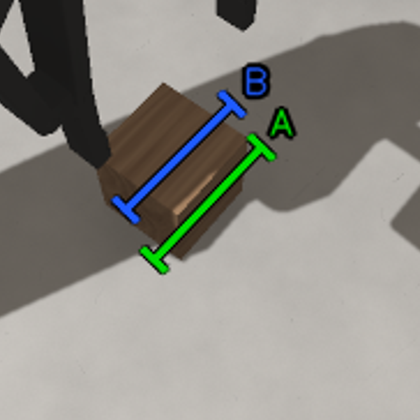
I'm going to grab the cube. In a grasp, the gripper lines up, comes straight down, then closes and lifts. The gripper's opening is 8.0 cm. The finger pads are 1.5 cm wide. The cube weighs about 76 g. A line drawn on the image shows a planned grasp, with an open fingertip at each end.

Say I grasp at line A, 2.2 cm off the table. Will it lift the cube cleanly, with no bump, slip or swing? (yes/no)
yes
